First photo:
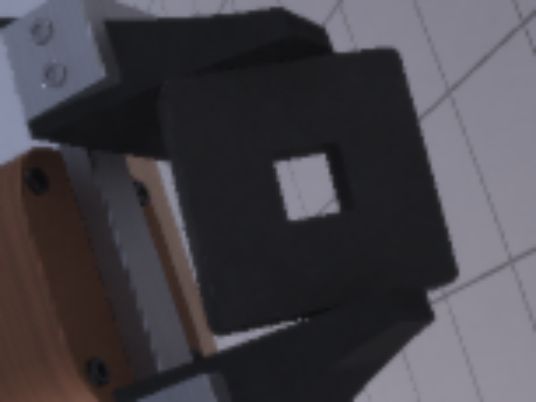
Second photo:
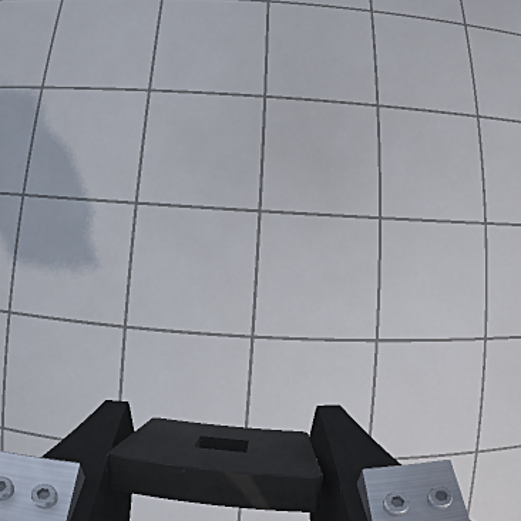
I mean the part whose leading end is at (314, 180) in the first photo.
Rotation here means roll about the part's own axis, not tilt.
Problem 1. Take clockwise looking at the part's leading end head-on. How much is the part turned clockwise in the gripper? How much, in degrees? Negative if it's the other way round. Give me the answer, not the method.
+4.9
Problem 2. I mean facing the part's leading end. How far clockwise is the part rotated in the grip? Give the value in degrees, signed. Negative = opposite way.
+4.9
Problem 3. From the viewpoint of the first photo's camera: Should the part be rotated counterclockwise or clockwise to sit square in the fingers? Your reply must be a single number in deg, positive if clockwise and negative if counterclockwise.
-4.9
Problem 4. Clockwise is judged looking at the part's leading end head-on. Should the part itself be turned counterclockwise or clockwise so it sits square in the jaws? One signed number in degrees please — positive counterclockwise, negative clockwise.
+4.9
